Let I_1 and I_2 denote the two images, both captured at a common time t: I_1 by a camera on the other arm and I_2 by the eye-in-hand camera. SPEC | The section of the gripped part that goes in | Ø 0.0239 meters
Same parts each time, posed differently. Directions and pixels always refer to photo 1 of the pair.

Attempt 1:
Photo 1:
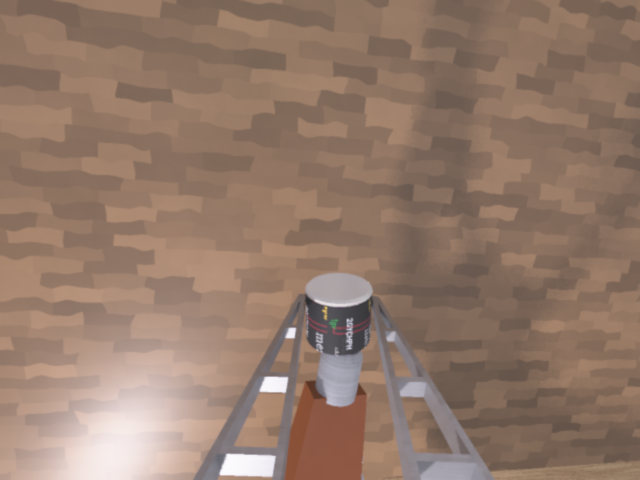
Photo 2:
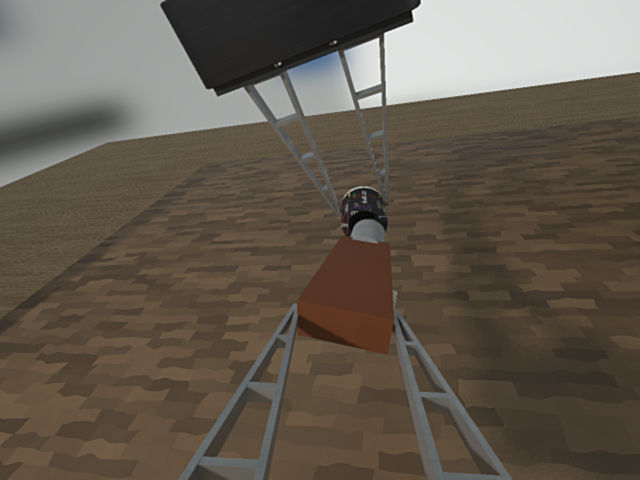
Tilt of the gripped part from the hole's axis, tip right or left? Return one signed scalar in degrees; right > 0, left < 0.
9

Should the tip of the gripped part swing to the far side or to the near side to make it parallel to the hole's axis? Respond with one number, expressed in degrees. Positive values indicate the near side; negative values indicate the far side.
9

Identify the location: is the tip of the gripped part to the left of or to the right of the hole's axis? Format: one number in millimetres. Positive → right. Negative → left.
3.1

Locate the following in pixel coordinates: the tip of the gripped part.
(343, 345)

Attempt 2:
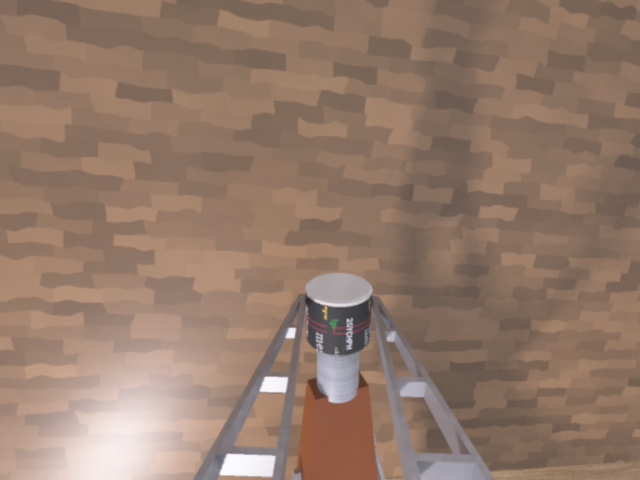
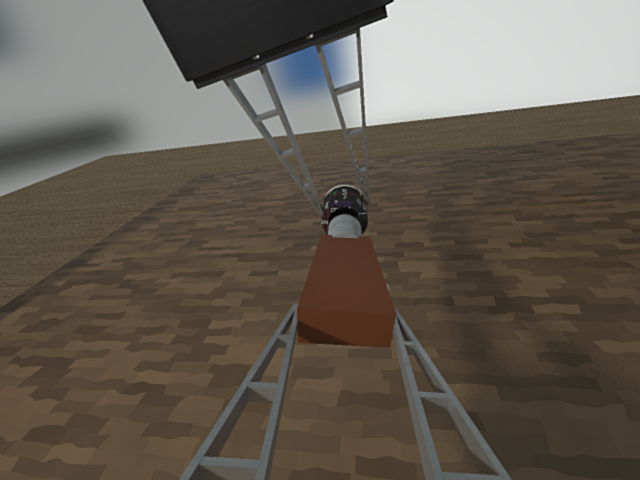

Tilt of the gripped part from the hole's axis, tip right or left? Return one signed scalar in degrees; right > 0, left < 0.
0

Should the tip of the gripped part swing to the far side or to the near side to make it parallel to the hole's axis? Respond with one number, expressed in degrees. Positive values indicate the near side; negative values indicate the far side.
0

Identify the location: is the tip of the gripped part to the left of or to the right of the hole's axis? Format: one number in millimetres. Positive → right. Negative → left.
0.0

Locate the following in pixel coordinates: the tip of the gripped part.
(338, 344)

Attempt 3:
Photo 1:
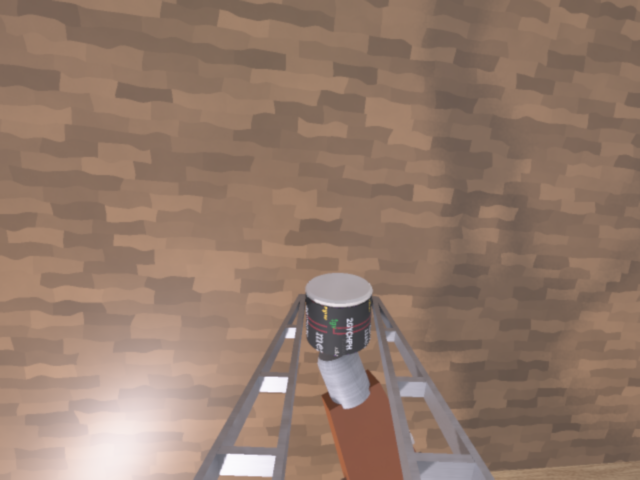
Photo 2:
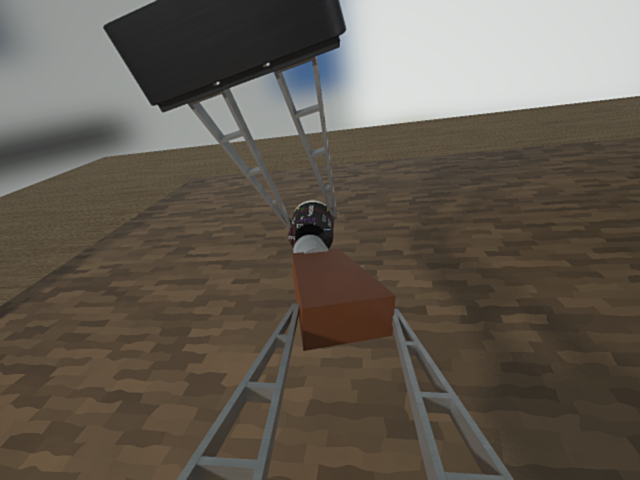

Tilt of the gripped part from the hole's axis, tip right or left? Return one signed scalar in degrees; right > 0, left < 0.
-20

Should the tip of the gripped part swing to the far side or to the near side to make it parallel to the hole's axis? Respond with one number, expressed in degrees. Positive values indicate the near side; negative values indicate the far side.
5

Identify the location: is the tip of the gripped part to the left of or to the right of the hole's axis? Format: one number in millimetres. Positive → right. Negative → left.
-1.9

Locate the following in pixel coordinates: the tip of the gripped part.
(334, 350)

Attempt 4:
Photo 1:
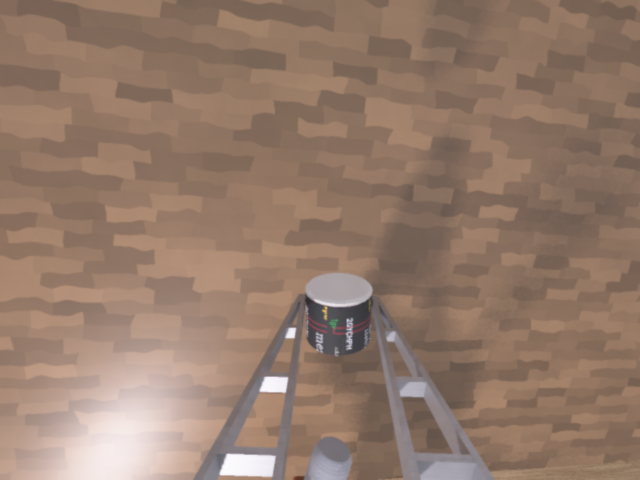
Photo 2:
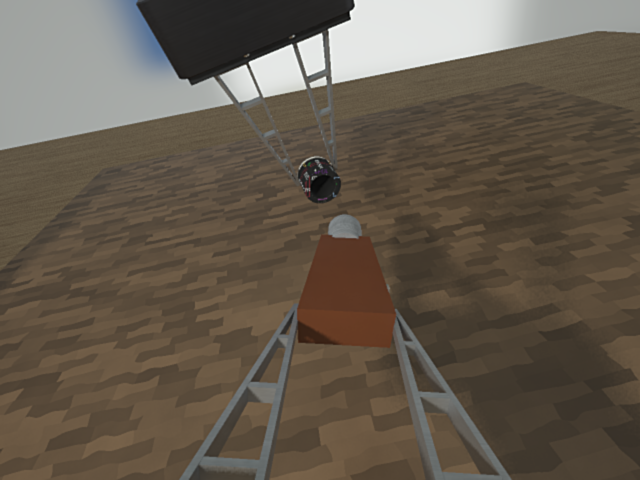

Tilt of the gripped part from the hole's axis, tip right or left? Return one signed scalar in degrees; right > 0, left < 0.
16

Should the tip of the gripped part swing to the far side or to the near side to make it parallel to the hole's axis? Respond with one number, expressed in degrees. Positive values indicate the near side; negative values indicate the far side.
11

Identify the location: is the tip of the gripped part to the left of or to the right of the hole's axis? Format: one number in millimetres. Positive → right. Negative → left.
-1.3

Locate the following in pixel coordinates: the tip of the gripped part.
(334, 448)

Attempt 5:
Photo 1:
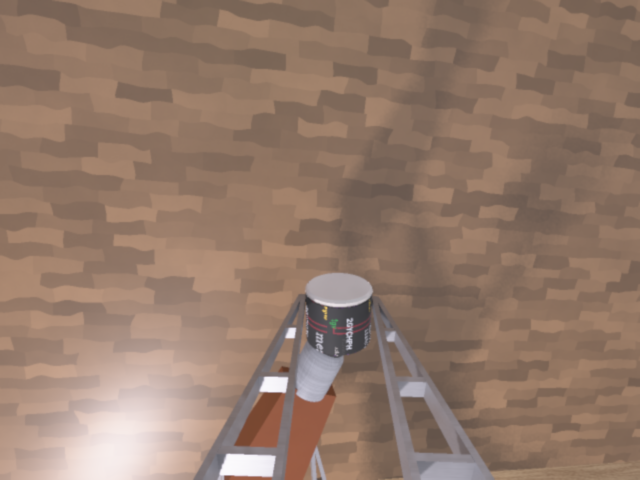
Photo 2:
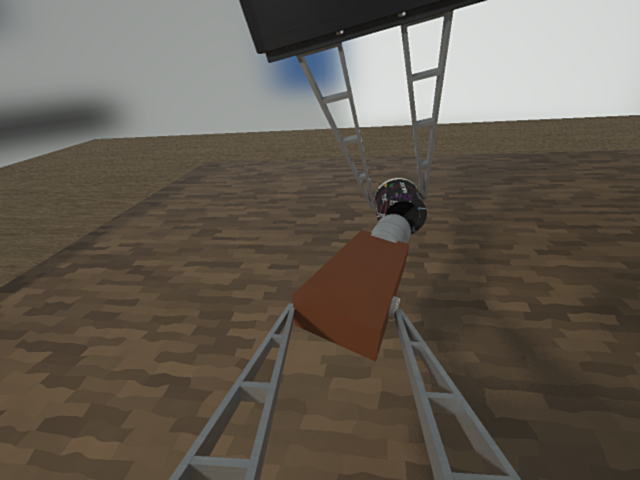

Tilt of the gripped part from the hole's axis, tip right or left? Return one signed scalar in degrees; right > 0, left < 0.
25

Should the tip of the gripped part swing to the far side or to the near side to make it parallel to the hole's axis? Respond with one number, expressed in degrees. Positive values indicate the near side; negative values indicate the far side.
3

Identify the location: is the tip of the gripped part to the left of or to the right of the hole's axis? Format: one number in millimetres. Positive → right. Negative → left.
-5.8

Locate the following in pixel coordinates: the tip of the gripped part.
(327, 345)
